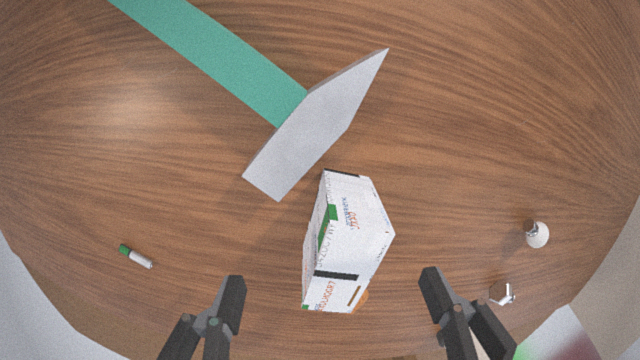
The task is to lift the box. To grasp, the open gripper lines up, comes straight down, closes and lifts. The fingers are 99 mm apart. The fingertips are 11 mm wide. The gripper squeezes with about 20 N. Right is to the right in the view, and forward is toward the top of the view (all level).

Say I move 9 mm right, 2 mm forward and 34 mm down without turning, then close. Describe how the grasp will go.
It's held firmly, and lifts cleanly.
